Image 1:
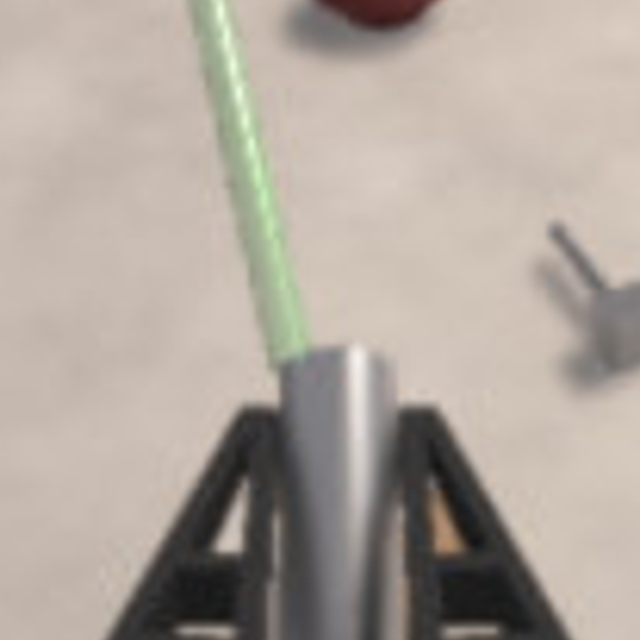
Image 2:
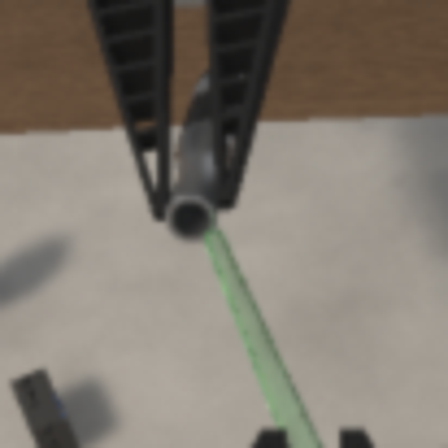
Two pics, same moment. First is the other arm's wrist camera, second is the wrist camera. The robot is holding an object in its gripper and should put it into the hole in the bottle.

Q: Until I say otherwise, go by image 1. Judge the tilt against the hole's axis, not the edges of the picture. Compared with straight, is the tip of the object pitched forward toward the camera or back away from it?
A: The tip is pitched back away from the camera.
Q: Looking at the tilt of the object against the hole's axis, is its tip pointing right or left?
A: Right
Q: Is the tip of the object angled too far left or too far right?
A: Too far right
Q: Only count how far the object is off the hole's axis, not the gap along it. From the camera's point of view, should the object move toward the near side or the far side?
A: Toward the near side.
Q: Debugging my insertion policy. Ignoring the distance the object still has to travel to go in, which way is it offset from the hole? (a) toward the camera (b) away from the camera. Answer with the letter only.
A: b
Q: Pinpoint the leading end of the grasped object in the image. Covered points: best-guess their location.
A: [293, 368]
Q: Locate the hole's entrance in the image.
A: [338, 372]
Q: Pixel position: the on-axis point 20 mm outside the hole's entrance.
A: [338, 222]
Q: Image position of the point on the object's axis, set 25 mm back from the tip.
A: [250, 183]
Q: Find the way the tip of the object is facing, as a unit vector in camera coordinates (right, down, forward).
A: [0.23, 0.84, -0.50]
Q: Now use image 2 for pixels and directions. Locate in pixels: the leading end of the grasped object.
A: [213, 238]
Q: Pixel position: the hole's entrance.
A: [191, 220]
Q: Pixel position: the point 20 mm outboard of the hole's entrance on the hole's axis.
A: [182, 253]
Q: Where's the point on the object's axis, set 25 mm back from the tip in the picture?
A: [226, 268]
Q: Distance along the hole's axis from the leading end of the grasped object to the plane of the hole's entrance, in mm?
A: 3 mm
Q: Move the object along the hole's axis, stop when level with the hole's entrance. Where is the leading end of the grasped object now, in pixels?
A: [214, 233]
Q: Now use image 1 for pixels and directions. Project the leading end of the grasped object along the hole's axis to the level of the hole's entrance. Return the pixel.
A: [293, 391]
